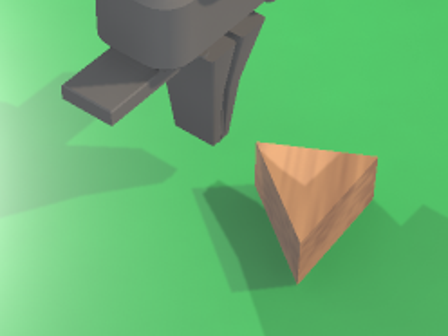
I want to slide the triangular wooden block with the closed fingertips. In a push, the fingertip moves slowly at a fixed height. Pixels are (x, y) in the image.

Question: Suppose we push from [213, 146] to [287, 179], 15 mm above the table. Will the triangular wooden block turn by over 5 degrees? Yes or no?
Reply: Yes
